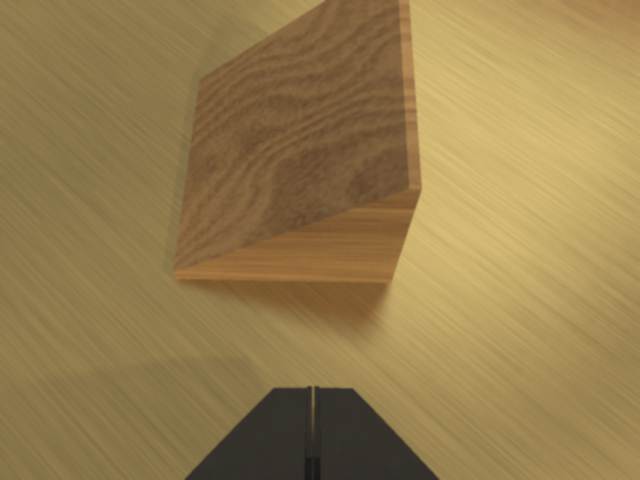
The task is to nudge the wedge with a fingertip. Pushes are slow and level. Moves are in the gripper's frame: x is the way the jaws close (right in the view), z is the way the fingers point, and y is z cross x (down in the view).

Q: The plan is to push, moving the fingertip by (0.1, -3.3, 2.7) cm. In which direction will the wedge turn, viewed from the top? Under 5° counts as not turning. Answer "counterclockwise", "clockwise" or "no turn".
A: no turn

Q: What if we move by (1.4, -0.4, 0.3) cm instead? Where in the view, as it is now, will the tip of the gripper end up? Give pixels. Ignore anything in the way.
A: (395, 396)
